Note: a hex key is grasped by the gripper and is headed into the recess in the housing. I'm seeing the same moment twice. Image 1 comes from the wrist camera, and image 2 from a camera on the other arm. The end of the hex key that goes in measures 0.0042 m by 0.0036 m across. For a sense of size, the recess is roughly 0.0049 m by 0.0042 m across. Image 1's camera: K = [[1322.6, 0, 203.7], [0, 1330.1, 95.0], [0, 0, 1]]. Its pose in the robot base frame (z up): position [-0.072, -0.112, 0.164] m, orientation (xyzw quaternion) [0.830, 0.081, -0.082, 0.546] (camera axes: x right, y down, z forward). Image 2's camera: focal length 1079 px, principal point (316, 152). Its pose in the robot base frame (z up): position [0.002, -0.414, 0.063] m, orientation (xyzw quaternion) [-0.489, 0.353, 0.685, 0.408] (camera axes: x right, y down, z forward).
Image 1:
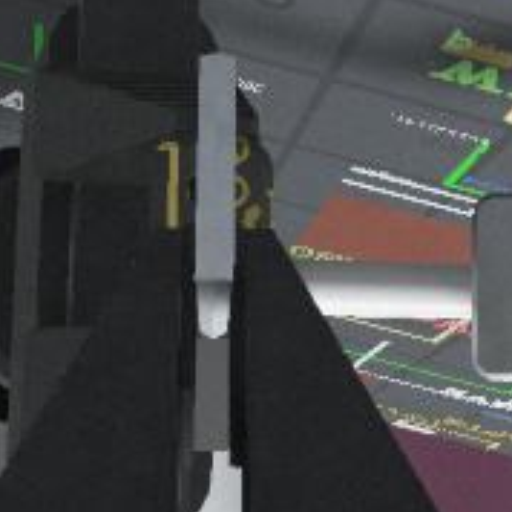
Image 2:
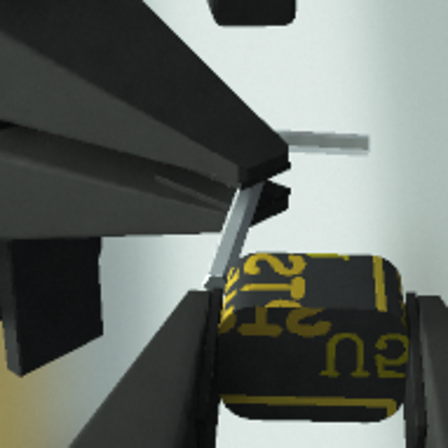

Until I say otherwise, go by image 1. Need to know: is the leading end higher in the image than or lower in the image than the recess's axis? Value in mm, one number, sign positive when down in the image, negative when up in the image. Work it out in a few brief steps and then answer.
Leading end at (213, 323), recess at (202, 188)
Gap along the axis ≈ 2.9 mm
Pushed straight in, it lands at (213, 324)
Its miss has a component of 135.8 px down in the image
Scale that way ≈ 7.28 px/mm
Offset = 135.8 / 7.28 = 18.7 mm
=> 18.7

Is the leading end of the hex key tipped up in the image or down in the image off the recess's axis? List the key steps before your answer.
Leading end at (213, 323)
50 mm back along its center line: (214, 269)
If it were straight, that would be at (215, 309)
The difference has a component of 40.5 px up in the image
At about 10.31 px/mm, that's 40.5 / 10.31 = 3.9 mm
Its back end leans asin(3.9 / 50) = 4° that way, so its leading end points down in the image
=> Down

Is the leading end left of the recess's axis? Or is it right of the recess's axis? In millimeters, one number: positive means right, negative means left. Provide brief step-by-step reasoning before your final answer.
Leading end at (213, 323), recess at (202, 188)
Gap along the axis ≈ 2.9 mm
Pushed straight in, it lands at (213, 324)
Its miss has a component of 10.5 px right
Scale that way ≈ 7.21 px/mm
Offset = 10.5 / 7.21 = 1.5 mm
=> 1.5
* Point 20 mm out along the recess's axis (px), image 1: (202, 168)
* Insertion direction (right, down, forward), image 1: [0.00, 0.20, 0.98]
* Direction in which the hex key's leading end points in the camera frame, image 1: [0.00, 0.27, 0.96]
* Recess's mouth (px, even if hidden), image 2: (344, 310)
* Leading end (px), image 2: (215, 285)
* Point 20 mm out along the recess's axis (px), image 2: (343, 244)
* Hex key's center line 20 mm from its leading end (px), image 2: (237, 223)
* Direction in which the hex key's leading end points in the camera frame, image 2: [-0.09, 0.38, -0.92]
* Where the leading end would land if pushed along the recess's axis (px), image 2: (213, 295)
